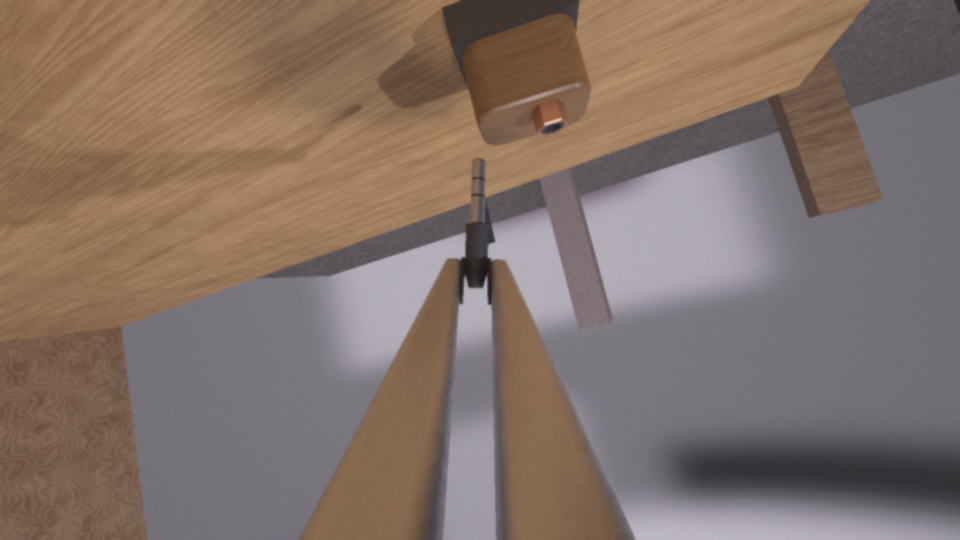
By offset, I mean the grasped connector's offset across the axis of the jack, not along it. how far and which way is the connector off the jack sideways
35 mm left
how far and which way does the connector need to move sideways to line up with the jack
35 mm right
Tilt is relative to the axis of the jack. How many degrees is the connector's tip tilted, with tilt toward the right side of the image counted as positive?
15°
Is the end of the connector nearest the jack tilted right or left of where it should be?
right
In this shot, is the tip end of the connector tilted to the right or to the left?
It's tilted to the right.
